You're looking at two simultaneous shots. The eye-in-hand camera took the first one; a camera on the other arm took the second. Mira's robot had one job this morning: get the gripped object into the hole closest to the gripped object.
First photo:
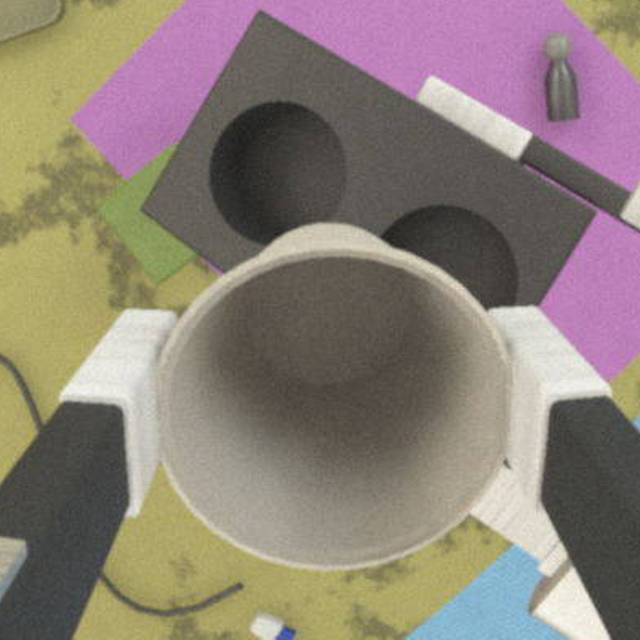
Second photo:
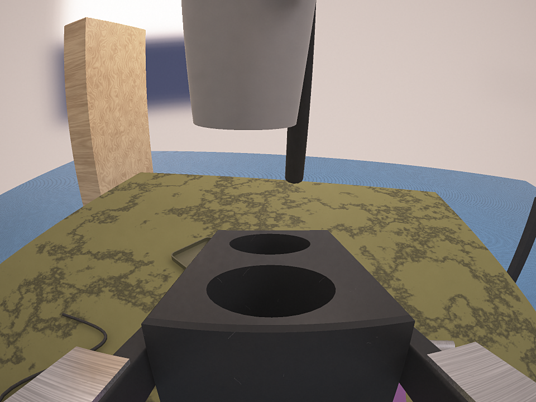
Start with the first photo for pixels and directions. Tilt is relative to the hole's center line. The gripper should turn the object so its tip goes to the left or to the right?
So the tip goes to the right.

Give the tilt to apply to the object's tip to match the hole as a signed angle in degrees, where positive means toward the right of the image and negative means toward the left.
+17°

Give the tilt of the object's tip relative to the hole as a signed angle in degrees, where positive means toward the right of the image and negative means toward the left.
-17°

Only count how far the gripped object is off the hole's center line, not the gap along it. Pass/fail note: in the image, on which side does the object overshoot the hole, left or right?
Left

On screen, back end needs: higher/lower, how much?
Higher, 8°

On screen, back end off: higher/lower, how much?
Lower, 8°
